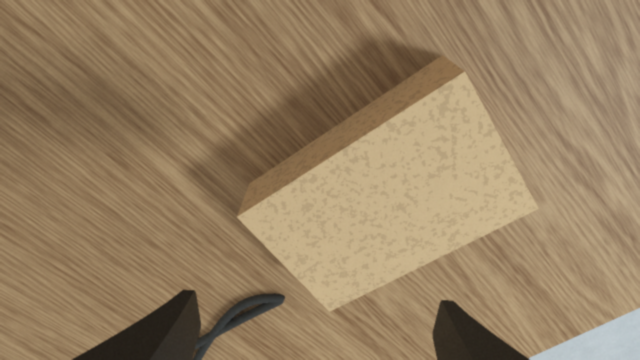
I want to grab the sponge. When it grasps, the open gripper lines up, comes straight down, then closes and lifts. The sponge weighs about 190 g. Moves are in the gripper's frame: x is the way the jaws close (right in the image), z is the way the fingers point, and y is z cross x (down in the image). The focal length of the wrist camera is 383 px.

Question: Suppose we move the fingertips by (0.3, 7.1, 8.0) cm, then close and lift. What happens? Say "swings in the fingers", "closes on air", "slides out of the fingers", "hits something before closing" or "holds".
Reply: slides out of the fingers

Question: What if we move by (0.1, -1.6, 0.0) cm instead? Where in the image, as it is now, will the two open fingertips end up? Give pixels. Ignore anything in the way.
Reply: (194, 264) and (450, 274)

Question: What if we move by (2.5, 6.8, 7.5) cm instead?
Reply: (301, 293) and (426, 298)

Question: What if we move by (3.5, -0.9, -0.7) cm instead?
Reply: (319, 309) and (584, 320)
